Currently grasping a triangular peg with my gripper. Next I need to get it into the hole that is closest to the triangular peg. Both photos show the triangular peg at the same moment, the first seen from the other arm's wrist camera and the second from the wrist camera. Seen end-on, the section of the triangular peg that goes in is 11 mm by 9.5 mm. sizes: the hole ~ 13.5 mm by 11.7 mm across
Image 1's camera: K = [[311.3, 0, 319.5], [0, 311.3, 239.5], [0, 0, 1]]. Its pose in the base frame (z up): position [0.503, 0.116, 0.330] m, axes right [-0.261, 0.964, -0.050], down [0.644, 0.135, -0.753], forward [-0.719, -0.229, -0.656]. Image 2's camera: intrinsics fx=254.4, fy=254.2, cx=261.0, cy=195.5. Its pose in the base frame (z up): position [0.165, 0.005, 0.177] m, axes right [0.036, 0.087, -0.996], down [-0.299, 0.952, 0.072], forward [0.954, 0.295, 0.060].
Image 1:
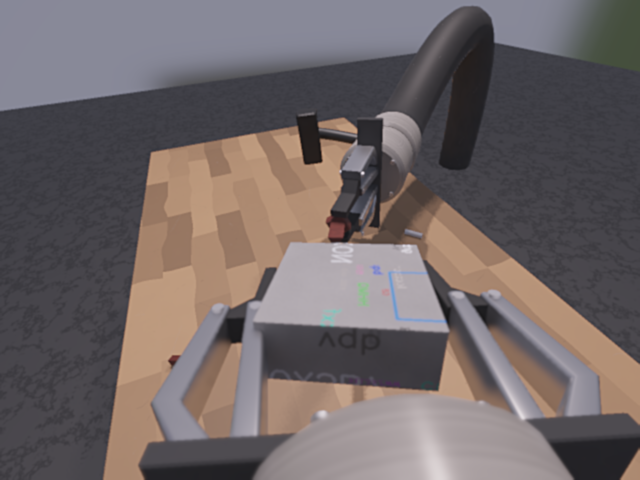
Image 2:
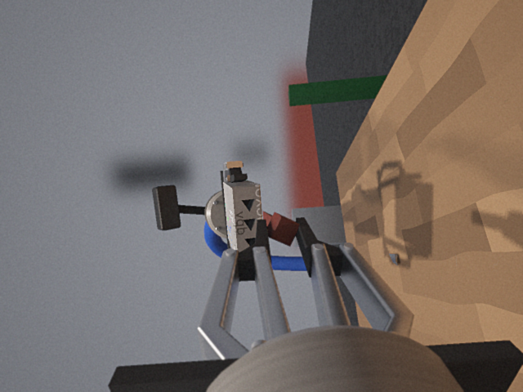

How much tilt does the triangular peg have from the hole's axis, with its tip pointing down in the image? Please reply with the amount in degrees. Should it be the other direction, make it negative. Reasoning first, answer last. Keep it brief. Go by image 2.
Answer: Tip at (267, 217)
30 mm back along its center line: (279, 226)
If it were straight, that would be at (279, 226)
The difference has a component of 0.0 px up in the image
At about 1.53 px/mm, that's 0.0 / 1.53 = 0.0 mm
Its tail end leans asin(0.0 / 30) = 0° that way
So: 0

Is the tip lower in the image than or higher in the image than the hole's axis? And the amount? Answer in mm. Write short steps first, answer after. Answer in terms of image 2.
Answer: Tip at (267, 217), hole at (248, 203)
Gap along the axis ≈ 45.3 mm
Pushed straight in, it lands at (254, 207)
Its miss has a component of 4.0 px down in the image
Scale that way ≈ 1.07 px/mm
Offset = 4.0 / 1.07 = 3.7 mm
So: 3.7 mm lower

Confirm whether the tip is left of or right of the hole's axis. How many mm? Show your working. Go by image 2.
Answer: Tip at (267, 217), hole at (248, 203)
Gap along the axis ≈ 45.3 mm
Pushed straight in, it lands at (254, 207)
Its miss has a component of 5.3 px right
Scale that way ≈ 1.07 px/mm
Offset = 5.3 / 1.07 = 5.0 mm
So: 5.0 mm right

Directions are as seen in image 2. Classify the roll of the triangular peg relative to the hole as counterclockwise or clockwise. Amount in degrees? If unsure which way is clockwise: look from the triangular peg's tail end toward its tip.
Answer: 30° clockwise

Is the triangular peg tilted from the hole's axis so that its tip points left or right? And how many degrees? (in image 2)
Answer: 0°

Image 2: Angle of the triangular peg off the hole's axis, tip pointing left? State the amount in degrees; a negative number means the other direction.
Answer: 0

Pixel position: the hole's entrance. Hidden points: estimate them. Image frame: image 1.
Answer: (322, 267)

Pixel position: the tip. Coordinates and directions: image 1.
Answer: (335, 241)

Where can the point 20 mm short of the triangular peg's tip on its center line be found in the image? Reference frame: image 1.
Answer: (337, 230)

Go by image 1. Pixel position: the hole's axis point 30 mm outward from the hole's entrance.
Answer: (327, 244)

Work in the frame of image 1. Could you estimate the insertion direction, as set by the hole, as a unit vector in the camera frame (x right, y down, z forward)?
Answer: [-0.12, 0.41, -0.90]

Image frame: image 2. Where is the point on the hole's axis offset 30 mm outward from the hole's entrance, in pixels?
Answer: (256, 209)

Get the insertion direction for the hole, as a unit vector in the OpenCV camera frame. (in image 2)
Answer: [-0.24, -0.12, 0.96]

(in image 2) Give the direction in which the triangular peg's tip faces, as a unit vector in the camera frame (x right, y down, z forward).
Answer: [-0.24, -0.12, 0.96]

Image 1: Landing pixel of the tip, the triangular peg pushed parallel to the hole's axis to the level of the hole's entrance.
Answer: (329, 274)

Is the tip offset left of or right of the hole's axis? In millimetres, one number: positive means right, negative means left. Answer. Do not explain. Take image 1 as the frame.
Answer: 4.9
